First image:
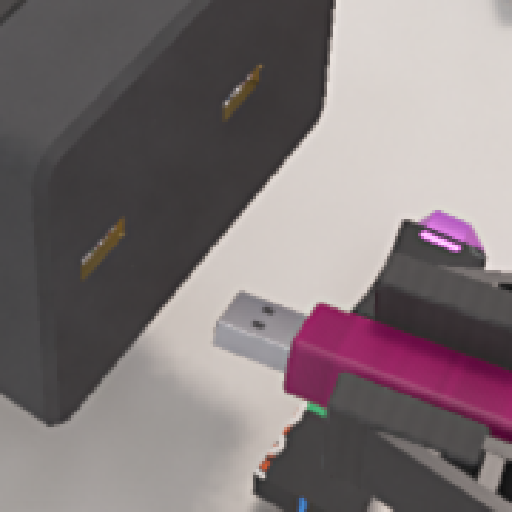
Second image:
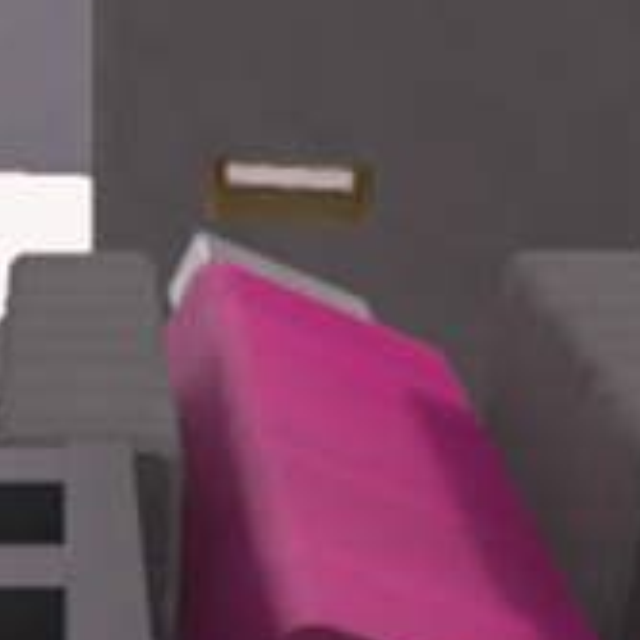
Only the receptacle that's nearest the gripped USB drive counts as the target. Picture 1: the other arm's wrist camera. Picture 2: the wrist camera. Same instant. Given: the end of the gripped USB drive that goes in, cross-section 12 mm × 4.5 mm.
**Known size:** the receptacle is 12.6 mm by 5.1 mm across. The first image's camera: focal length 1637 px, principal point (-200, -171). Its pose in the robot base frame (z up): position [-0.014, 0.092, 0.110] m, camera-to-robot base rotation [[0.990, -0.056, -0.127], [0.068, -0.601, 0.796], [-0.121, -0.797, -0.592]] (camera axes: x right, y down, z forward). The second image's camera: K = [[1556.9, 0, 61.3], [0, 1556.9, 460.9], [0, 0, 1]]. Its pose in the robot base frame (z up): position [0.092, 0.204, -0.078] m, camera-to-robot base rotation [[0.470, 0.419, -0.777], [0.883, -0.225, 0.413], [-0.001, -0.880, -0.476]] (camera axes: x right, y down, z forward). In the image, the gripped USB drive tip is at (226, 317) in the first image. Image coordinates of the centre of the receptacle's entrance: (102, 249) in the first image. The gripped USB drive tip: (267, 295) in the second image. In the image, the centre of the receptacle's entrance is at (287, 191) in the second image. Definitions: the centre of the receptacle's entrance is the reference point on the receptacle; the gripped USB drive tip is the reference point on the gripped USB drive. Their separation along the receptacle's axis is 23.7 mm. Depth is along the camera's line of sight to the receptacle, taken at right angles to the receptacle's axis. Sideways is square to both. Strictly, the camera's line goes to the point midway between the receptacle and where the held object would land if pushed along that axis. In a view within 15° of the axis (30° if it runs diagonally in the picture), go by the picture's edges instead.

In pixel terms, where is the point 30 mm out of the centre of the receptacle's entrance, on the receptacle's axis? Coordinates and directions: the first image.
(261, 341)
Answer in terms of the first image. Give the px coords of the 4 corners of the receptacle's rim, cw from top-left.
(123, 216), (123, 235), (81, 282), (80, 263)
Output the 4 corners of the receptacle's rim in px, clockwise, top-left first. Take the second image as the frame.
(208, 155), (372, 164), (366, 227), (205, 217)
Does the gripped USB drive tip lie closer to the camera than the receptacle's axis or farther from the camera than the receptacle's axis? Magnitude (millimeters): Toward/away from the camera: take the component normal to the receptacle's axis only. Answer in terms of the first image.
closer, 0.7 mm
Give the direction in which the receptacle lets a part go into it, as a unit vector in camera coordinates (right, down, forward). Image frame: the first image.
[-0.73, -0.33, 0.60]
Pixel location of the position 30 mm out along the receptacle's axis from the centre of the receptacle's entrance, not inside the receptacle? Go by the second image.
(257, 347)
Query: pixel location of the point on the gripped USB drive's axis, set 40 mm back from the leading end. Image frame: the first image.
(486, 416)
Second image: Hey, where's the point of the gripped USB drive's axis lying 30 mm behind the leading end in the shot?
(341, 529)
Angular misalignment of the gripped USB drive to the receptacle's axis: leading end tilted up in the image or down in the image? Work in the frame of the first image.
down
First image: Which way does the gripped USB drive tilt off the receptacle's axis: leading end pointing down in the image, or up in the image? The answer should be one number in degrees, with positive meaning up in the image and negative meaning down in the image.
-9
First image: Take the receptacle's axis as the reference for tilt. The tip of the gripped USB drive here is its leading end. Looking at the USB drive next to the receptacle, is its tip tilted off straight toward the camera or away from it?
Its tip is tilted off toward the camera.
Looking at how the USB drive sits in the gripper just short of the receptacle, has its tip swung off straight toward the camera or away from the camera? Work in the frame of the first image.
Its tip has swung 5° toward the camera.
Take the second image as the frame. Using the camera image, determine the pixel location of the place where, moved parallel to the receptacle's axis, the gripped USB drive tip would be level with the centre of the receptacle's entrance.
(289, 180)
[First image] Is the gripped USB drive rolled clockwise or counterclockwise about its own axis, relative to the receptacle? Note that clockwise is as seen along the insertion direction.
clockwise
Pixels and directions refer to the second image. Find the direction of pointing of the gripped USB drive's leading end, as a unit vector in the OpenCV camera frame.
[0.00, -0.46, 0.89]
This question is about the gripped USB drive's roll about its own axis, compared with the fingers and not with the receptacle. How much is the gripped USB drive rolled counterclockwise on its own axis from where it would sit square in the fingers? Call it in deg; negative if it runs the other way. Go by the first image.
-24
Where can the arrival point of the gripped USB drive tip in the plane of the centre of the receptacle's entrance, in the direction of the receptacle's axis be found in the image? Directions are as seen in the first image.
(102, 245)
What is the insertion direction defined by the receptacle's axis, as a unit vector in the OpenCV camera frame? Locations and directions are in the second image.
[0.19, -0.47, 0.86]
